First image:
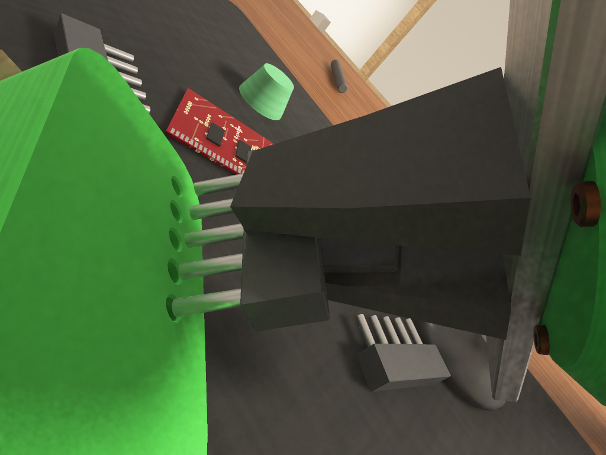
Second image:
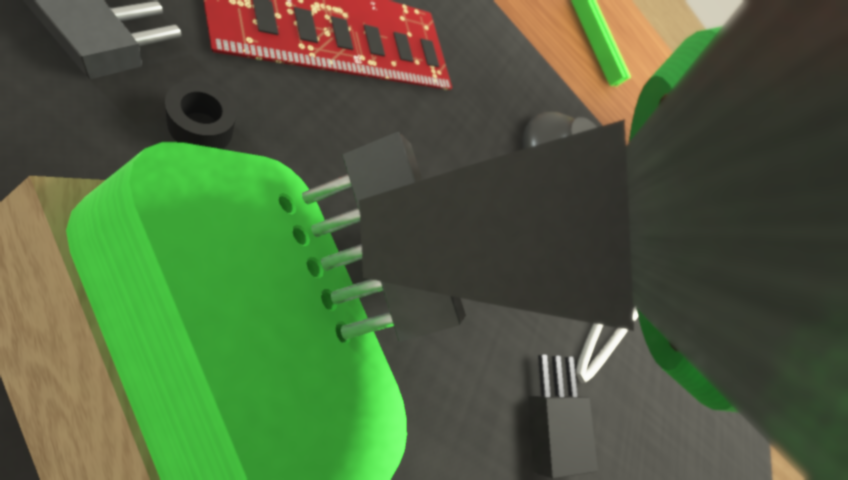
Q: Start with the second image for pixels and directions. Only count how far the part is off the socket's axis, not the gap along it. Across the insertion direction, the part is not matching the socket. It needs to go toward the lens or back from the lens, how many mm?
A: Toward the lens, 1.1 mm.
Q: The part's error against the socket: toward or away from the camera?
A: Away
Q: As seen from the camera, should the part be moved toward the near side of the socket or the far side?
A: near
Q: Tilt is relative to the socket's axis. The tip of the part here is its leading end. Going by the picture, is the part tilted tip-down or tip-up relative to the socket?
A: tip-up
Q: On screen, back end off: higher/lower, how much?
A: Lower, 6.9°
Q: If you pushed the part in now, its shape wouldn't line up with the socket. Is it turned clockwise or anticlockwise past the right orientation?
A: It's turned clockwise past it.
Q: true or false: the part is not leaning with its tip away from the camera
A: true
